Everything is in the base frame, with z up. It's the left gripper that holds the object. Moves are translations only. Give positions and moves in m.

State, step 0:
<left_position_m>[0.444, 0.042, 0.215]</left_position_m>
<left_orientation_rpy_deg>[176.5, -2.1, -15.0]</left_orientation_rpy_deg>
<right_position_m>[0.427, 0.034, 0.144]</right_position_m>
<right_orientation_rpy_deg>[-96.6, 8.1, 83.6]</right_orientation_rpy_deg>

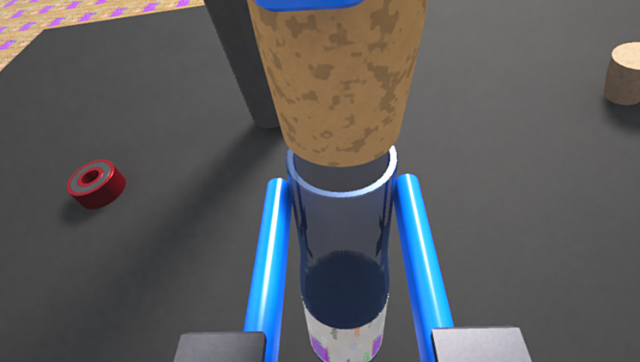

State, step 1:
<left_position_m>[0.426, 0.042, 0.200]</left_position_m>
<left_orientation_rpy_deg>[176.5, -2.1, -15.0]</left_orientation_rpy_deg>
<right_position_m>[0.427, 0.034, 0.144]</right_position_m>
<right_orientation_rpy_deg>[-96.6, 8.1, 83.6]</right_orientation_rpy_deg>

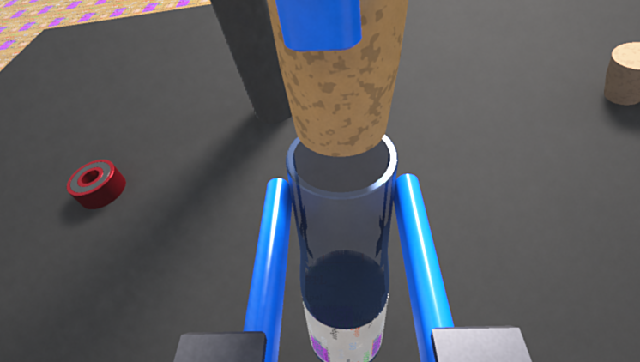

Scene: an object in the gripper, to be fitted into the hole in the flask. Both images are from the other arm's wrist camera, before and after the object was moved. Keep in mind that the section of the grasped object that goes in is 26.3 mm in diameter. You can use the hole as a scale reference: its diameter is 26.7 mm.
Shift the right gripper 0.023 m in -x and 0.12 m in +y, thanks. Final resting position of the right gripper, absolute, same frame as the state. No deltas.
[0.404, 0.154, 0.144]
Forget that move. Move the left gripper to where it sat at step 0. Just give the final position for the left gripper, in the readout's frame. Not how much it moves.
[0.444, 0.042, 0.215]
